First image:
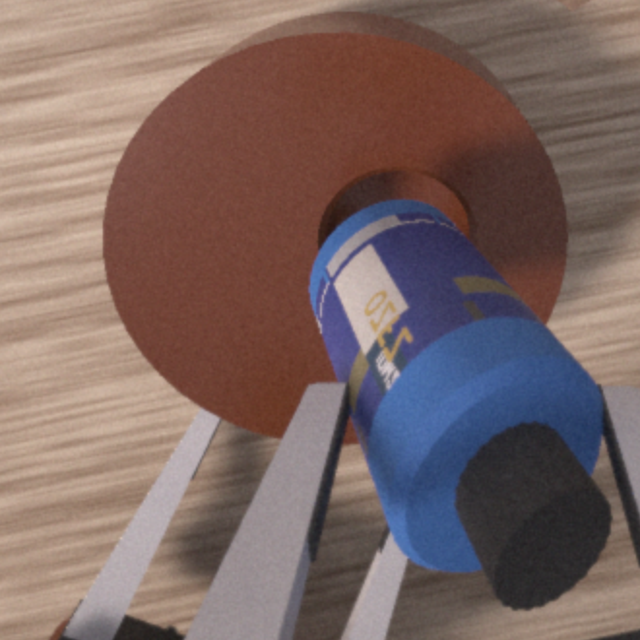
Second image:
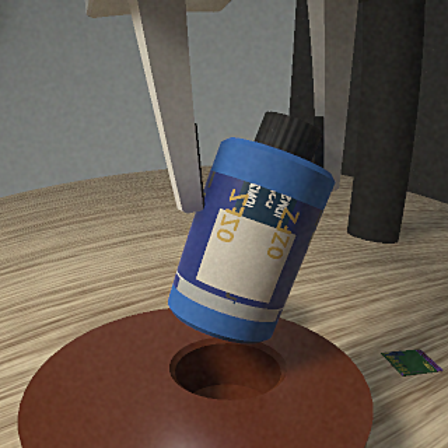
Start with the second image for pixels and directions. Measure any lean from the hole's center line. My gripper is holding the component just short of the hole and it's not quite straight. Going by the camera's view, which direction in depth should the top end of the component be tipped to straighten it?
Toward the camera

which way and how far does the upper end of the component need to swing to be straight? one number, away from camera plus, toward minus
-7°

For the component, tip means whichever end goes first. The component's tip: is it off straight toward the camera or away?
Toward, by 7°.

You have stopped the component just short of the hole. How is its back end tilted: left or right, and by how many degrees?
Right, 18°

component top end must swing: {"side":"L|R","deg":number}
{"side":"L","deg":18}

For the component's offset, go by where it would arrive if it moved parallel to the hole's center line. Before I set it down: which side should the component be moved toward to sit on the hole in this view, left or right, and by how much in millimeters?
Right, 3.5 millimeters

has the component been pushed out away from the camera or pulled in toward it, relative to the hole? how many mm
pushed out away from the camera, 1.2 mm

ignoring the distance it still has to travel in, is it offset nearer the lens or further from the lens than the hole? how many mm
further from the lens, 1.2 mm
